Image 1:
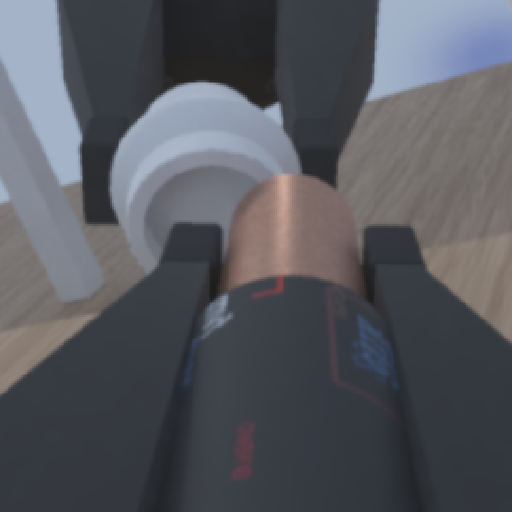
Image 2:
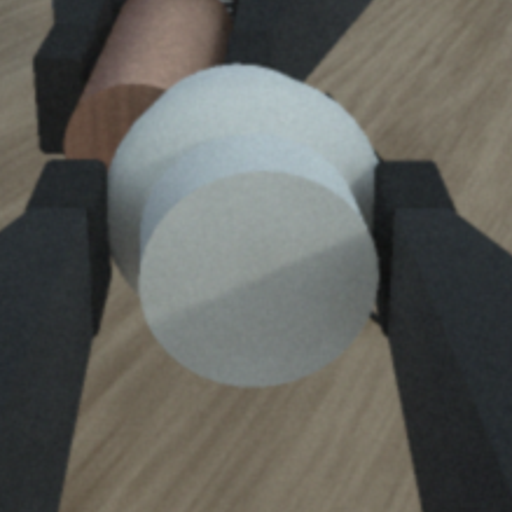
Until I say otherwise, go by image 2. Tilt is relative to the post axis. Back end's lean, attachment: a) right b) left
a
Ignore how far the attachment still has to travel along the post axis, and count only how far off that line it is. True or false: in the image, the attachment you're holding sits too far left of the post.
False
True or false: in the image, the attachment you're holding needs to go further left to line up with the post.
True
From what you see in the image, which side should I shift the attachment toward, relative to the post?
The left
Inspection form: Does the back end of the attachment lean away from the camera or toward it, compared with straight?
The back end leans 8° toward the camera.
